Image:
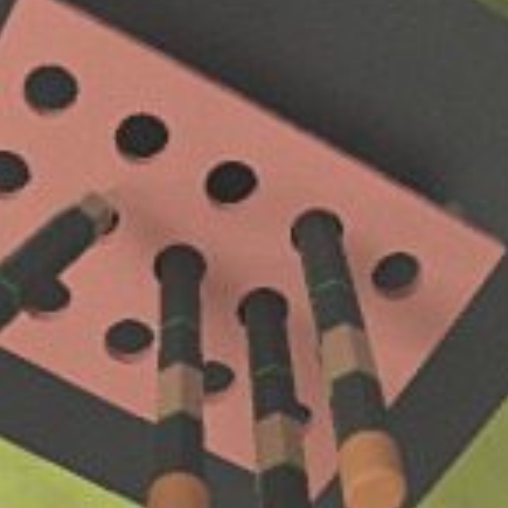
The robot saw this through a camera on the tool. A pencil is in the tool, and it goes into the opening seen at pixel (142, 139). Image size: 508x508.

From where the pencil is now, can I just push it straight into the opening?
No. Swing the pencil's tail end 20° to the right, pivoting on its leading end. Move the pencil 4.8 mm to the right and 12.5 mm nearer to the camera. Then guide it straight in.
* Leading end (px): (117, 189)
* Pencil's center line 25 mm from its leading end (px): (73, 229)
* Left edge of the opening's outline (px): (114, 137)
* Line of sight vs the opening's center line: 21°
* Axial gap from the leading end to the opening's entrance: 0.3 mm
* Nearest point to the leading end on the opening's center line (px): (142, 140)
